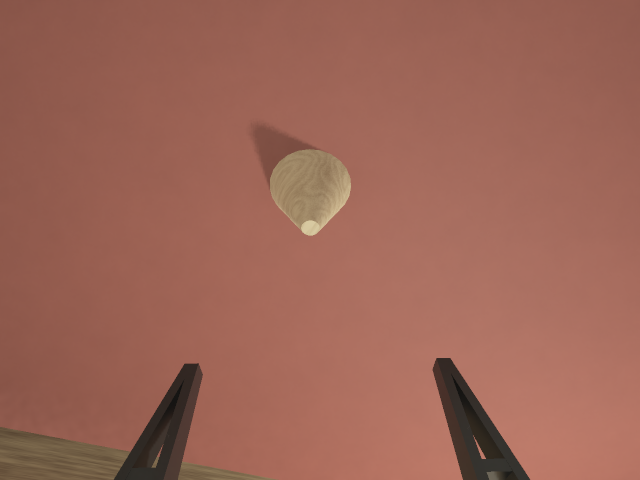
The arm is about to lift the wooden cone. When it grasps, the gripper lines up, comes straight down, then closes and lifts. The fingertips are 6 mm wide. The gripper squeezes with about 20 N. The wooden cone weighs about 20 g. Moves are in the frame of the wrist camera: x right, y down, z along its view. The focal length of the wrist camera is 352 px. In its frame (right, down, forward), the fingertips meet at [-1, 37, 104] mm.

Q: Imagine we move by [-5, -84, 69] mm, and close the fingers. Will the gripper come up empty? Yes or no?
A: Yes

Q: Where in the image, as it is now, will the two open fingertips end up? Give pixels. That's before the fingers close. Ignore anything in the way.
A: [239, 146] and [379, 144]

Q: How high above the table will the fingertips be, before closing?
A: 25 mm

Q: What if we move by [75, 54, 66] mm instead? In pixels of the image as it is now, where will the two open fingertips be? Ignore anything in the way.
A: [403, 431] and [545, 427]

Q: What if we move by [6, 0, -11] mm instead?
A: [210, 384] and [471, 378]
